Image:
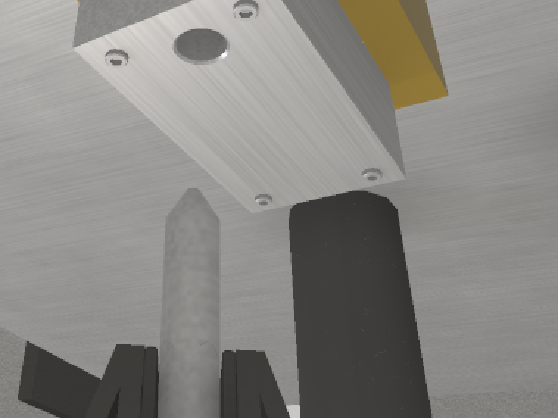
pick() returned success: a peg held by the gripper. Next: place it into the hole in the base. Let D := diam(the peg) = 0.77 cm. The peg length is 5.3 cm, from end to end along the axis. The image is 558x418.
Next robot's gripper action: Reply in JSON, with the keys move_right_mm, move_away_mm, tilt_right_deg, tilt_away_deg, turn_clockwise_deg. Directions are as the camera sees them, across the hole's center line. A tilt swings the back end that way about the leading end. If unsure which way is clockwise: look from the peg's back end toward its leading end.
{"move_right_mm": 0.9, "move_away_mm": 0.0, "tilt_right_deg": 0, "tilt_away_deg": -3, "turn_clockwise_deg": 0}

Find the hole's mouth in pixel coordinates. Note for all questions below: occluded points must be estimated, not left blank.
(201, 47)

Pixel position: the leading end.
(193, 191)

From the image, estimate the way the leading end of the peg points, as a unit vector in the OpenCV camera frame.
[0.06, -0.83, 0.55]

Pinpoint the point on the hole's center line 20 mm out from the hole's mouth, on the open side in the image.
(199, 149)

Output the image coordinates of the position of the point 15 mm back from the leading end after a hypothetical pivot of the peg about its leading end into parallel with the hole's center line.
(191, 291)

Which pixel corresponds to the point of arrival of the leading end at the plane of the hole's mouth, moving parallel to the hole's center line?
(196, 47)
